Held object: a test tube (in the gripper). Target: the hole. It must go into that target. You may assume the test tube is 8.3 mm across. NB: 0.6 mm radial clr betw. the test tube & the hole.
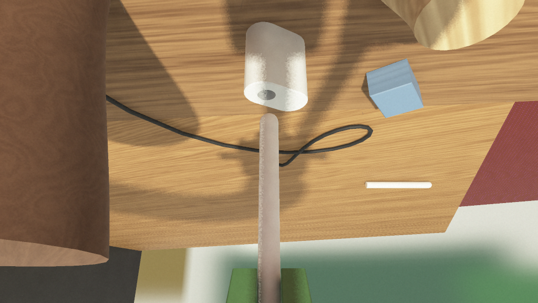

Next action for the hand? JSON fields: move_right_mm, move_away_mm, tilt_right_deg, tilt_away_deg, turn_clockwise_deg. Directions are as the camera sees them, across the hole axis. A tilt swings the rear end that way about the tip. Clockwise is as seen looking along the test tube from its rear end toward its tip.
{"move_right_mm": -1.2, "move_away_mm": 15.5, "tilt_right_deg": 0, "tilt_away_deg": 0, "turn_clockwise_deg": 0}
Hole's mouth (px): [266, 95]
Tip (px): [268, 114]
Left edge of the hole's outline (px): [257, 95]
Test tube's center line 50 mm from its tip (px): [268, 227]
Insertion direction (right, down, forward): [0.00, -0.91, 0.41]
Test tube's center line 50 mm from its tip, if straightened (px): [268, 227]
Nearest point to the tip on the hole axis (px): [266, 130]
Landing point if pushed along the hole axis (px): [268, 76]
